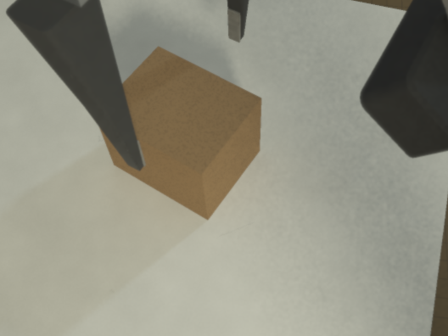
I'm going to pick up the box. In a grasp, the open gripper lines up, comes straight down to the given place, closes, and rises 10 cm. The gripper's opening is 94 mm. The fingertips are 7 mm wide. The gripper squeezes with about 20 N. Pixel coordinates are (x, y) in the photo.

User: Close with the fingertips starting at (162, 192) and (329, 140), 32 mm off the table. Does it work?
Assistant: No.
